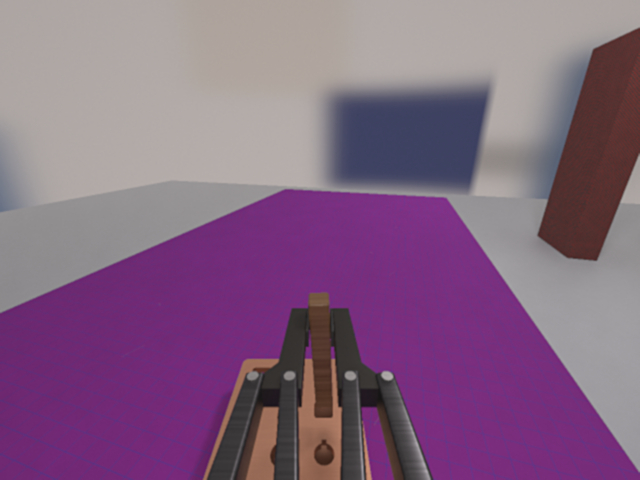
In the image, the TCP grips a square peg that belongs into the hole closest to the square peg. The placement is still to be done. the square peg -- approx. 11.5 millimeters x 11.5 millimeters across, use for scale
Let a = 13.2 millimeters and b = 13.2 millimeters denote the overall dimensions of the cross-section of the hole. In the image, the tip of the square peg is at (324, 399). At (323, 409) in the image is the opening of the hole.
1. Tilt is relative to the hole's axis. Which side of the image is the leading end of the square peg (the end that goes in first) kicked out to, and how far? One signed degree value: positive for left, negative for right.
-2.4°
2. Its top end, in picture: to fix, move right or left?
right
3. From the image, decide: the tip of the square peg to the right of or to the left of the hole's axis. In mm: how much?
right, 0.5 mm
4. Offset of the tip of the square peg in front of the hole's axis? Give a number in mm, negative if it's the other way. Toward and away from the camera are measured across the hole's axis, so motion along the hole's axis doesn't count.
8.4
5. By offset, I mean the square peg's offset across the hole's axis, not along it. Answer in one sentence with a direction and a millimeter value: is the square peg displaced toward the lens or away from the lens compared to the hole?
It is displaced 8.4 mm toward the lens.
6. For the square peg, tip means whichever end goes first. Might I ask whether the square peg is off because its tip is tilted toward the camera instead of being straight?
No
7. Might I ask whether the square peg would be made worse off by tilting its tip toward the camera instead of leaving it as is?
No
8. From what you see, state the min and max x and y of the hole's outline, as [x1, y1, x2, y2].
[314, 400, 332, 417]
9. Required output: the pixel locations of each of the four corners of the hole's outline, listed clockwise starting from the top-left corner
(314, 400), (332, 400), (332, 417), (314, 417)
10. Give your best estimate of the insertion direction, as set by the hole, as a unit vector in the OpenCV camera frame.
[0.00, 0.94, 0.35]
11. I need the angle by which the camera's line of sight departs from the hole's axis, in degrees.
37.5°
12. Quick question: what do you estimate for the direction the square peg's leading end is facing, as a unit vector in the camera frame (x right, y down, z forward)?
[0.04, 0.91, 0.41]
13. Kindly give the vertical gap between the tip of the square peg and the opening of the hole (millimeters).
20.0 mm
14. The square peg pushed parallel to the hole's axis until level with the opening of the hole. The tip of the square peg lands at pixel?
(324, 420)
